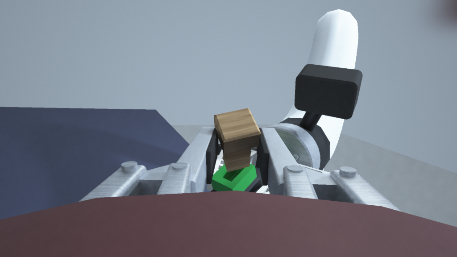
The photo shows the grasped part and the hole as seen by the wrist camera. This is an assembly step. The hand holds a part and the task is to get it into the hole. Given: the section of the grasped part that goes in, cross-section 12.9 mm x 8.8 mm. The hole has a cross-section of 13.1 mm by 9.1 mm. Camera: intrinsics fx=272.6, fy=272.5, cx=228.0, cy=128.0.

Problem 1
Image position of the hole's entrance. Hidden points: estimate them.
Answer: [232, 171]

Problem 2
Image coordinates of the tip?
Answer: [236, 163]

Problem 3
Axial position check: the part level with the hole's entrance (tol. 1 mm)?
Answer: no

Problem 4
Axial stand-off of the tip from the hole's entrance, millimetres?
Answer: 8.7 mm

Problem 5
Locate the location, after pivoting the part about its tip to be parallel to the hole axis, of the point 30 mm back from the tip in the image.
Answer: [226, 118]

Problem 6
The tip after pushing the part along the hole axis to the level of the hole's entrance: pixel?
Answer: [238, 174]

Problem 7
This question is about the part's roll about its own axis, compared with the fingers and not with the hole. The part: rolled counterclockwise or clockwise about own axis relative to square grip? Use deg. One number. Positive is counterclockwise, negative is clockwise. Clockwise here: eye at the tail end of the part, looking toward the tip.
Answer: 18

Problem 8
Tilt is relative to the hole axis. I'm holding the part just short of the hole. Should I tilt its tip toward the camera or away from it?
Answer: Toward the camera.

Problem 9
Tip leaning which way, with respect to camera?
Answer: Away from the camera.

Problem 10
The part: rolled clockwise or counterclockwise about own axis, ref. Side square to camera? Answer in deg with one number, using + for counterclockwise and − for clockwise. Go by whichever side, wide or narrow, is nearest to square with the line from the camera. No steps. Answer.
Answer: 18

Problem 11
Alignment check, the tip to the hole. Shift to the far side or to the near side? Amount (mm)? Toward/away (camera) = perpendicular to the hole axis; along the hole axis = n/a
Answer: far side, 3.6 mm

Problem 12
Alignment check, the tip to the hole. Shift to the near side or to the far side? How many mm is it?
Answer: far side, 3.6 mm

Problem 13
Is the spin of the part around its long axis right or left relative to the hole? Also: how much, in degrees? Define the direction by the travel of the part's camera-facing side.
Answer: left, 36 degrees

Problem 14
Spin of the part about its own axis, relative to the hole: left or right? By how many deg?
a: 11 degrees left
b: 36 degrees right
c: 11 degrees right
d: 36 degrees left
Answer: d

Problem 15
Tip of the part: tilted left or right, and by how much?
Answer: Left by 7°

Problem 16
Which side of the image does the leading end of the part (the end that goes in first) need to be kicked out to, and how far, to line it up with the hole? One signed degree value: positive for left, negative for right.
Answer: -7°

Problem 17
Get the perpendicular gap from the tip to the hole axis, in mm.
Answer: 4.8 mm
